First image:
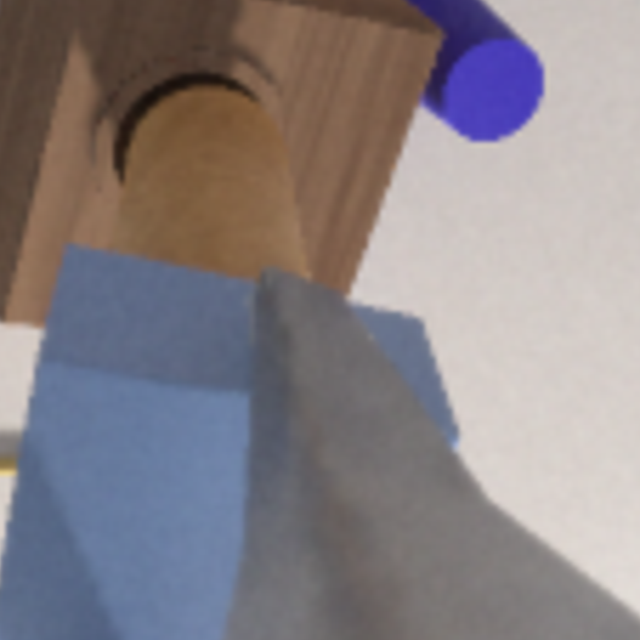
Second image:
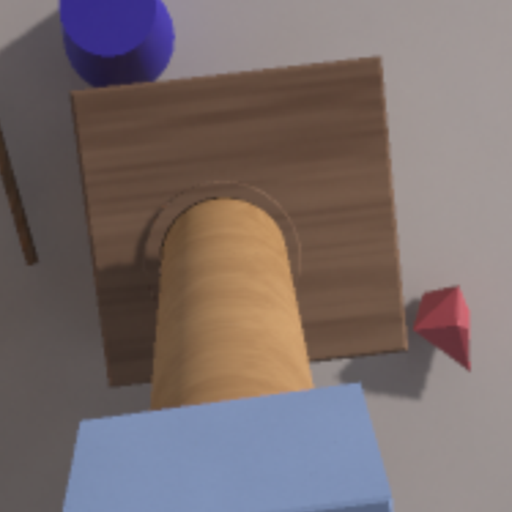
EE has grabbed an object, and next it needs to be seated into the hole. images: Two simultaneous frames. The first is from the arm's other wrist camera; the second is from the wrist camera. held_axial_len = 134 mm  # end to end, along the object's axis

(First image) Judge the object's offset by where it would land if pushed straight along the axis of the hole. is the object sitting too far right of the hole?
yes

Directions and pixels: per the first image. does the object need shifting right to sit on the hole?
no

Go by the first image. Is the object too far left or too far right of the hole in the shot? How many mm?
Right, 1.1 mm

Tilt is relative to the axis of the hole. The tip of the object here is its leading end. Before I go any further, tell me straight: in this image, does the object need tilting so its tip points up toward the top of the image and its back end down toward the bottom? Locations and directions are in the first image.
Yes

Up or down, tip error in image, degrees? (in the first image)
Down 8°

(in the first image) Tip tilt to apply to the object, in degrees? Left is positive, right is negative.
+15°

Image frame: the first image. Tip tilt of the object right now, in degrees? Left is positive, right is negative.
-15°
